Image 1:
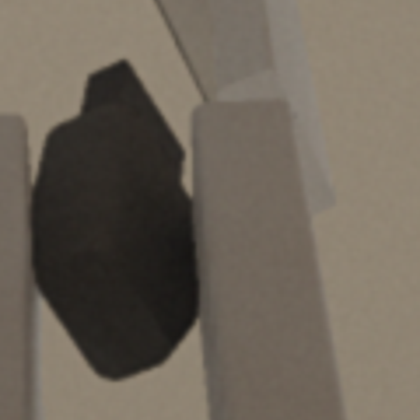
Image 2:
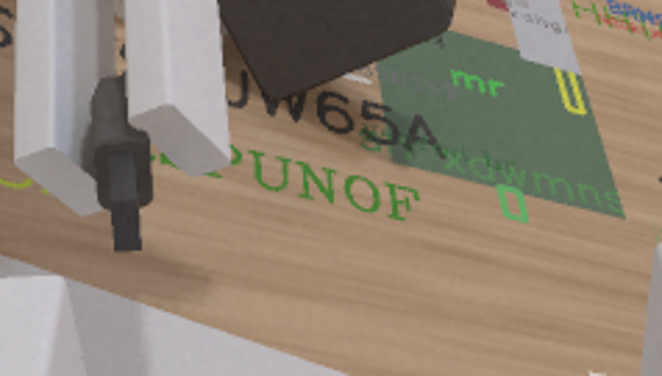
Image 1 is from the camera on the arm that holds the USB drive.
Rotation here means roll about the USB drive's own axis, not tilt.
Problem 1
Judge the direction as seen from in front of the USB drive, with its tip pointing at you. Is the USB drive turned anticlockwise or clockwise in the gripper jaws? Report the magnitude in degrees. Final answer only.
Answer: Clockwise, 27°
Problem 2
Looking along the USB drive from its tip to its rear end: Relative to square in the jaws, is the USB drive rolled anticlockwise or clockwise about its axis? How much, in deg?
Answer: Clockwise, 27°
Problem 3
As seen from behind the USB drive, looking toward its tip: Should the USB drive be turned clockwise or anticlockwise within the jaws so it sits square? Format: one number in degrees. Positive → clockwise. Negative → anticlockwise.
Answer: +27
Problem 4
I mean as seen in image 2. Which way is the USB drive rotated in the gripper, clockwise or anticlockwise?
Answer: Clockwise
